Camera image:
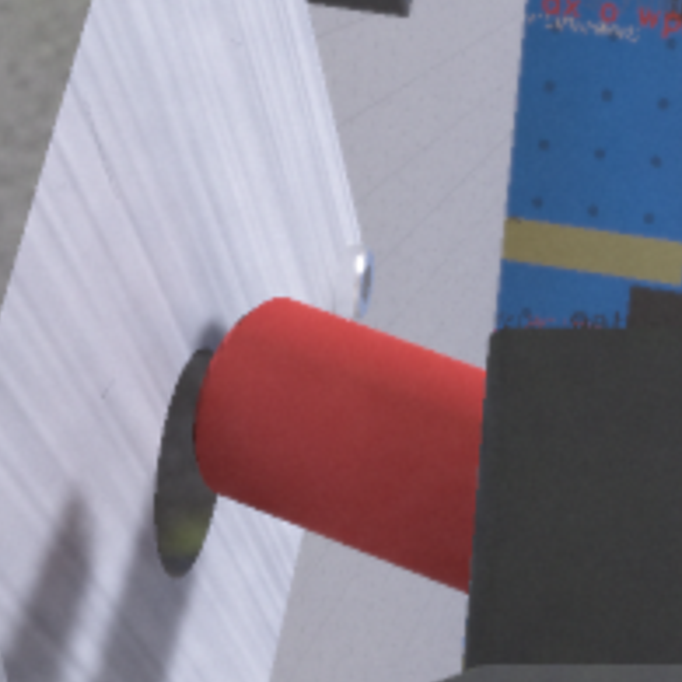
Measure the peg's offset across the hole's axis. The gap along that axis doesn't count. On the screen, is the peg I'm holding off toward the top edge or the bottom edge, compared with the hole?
top

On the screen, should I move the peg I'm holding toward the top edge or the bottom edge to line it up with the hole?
bottom

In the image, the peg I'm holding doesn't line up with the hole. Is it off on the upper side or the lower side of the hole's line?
upper

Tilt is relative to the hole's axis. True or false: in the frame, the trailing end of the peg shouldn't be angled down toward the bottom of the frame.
True

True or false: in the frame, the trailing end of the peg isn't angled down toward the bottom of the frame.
False

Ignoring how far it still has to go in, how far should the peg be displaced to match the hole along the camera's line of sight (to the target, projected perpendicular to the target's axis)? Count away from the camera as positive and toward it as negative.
-3.4 mm

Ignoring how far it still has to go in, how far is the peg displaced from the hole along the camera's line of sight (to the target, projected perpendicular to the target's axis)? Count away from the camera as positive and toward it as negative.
+3.4 mm

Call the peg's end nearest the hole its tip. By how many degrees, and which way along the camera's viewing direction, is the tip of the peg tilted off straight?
13.4° away from the camera
